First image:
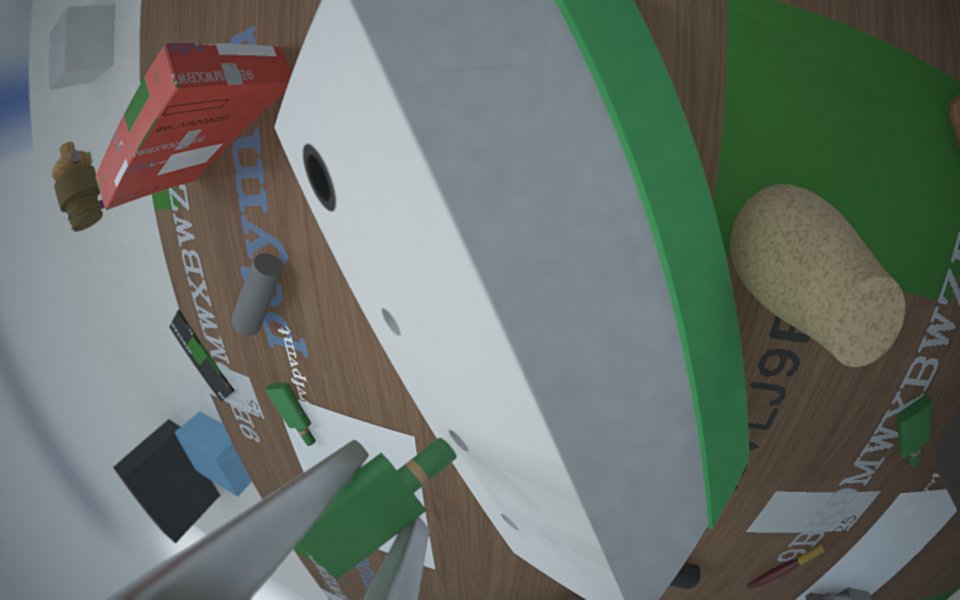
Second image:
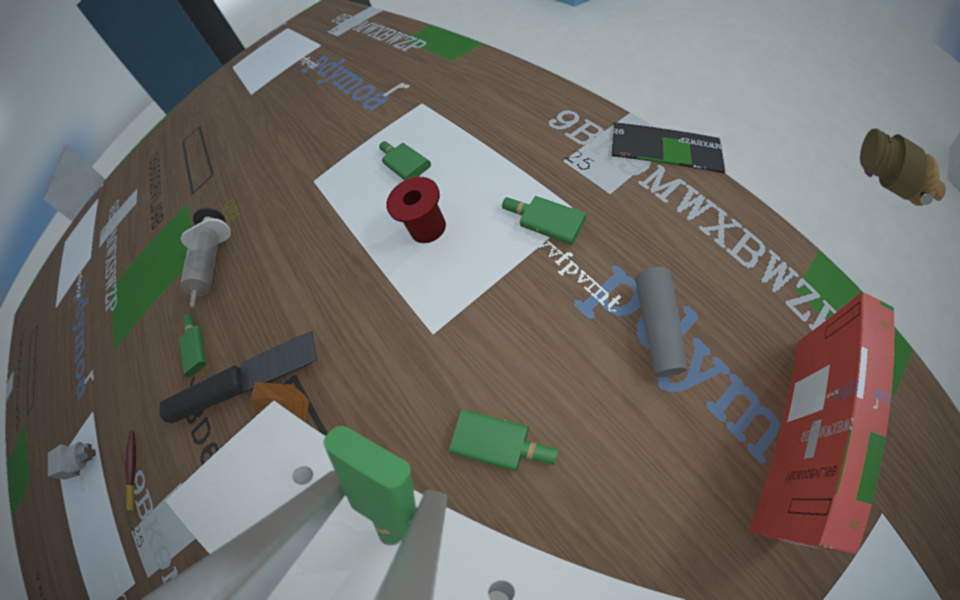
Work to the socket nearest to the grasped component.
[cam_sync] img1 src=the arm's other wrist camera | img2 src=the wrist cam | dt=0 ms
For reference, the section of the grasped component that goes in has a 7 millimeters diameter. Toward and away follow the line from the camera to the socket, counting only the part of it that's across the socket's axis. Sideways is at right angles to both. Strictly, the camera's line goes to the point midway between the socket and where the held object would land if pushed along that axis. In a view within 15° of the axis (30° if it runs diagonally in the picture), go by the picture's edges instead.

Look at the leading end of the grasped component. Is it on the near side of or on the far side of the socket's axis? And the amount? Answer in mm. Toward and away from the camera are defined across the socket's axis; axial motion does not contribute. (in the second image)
1.2 mm to the near side

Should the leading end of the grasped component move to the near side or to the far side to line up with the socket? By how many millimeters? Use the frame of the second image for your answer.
1.2 mm to the far side
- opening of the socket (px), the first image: (458,441)
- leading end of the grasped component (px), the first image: (448,447)
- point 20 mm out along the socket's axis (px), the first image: (397,490)
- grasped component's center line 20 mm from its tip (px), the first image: (385,497)
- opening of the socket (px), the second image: (390,534)
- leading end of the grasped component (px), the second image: (390,533)
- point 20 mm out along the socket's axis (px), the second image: (380,506)
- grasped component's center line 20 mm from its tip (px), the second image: (380,504)
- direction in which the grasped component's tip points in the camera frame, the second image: [-0.06, 0.81, 0.58]
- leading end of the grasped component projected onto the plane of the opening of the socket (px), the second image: (392,537)
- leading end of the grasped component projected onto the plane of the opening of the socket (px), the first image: (458,439)
